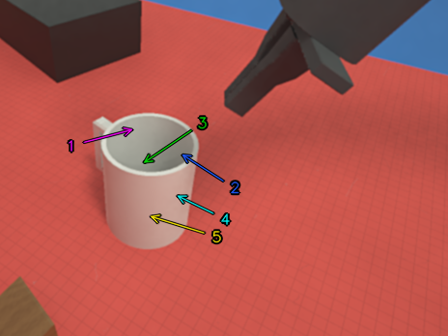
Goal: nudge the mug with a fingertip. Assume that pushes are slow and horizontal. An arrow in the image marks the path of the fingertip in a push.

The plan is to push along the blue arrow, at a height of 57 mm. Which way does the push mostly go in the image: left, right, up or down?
left

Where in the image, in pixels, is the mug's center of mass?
(143, 182)

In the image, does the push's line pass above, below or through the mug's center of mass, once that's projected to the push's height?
Above it

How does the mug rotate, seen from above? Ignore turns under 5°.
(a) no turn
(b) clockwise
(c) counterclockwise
c
